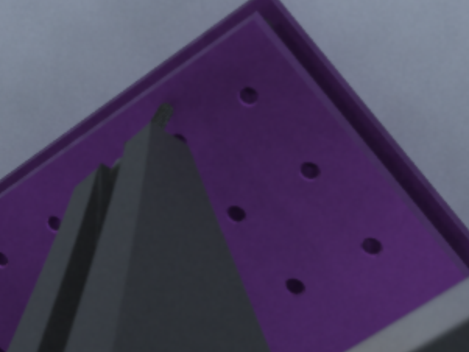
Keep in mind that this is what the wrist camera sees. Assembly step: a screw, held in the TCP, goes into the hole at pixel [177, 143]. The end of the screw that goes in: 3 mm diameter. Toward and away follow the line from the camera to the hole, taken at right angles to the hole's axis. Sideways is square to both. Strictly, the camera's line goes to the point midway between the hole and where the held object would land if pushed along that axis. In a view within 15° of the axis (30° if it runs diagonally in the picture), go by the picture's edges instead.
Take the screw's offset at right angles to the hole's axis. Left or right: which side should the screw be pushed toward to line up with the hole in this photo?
right

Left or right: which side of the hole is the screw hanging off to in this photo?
left

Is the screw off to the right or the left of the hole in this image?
The left

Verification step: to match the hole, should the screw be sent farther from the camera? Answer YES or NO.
YES
